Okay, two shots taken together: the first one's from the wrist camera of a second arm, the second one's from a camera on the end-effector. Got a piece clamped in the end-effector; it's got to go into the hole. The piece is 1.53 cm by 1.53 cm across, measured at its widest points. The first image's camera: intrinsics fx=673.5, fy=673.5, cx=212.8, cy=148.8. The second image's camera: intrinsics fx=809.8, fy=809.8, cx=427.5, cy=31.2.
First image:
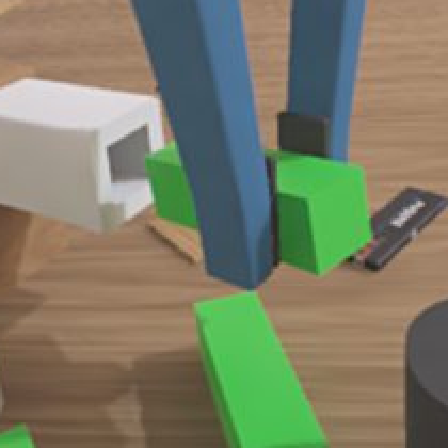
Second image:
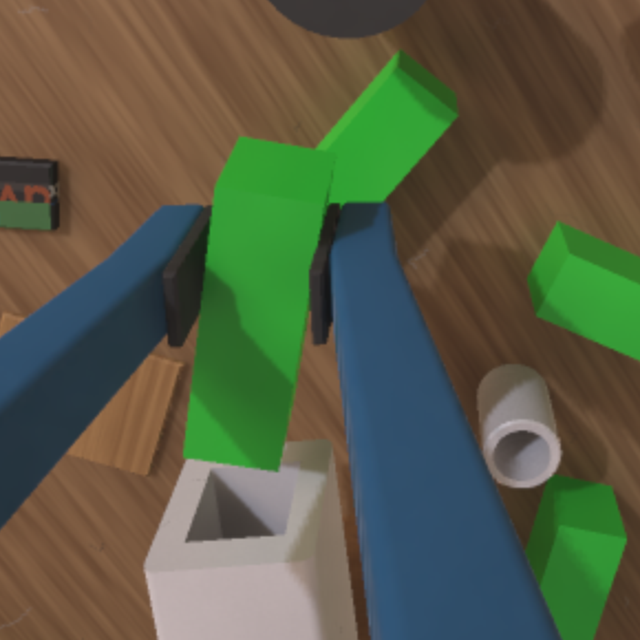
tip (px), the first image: (175, 175)
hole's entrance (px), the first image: (131, 164)
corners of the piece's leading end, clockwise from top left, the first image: (143, 156), (194, 134), (205, 192), (156, 216)
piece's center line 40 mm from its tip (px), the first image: (301, 209)
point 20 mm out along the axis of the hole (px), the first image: (198, 178)
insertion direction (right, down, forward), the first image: [-0.84, -0.16, 0.51]
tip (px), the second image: (241, 426)
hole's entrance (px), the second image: (245, 499)
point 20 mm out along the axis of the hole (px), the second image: (229, 396)
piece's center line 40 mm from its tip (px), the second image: (271, 224)
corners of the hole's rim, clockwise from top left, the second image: (211, 468), (300, 461), (285, 534), (184, 542)
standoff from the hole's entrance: 14.5 mm
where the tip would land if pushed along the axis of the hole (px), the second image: (253, 501)
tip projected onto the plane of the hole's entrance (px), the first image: (128, 164)
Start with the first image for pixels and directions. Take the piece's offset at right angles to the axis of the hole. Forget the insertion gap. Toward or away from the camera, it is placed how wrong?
Too much toward the camera
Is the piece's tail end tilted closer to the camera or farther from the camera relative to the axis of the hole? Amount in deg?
closer, 17.7 deg
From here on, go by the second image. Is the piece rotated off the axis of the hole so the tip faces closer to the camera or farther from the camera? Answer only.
farther
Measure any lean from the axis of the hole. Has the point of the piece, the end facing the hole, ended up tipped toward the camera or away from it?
Away from it
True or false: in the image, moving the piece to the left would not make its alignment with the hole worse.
True
